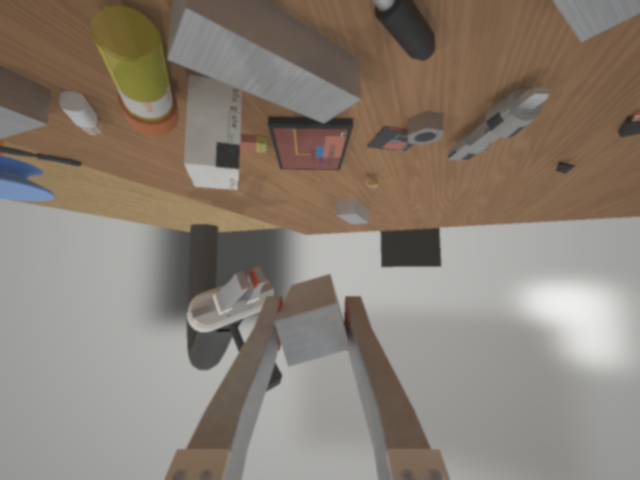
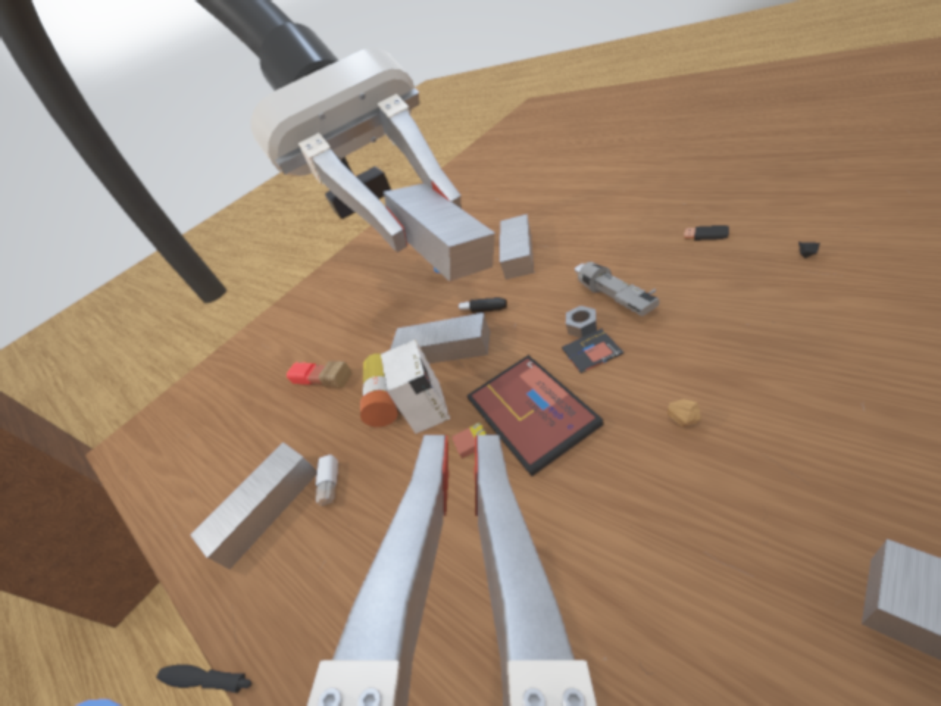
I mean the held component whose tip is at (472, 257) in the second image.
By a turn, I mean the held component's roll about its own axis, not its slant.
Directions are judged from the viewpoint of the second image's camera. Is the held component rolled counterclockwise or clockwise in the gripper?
clockwise
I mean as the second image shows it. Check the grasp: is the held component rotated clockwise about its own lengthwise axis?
yes
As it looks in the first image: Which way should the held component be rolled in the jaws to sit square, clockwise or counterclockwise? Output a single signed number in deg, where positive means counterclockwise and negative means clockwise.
-16
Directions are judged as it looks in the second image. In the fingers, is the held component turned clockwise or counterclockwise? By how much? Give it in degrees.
16° clockwise
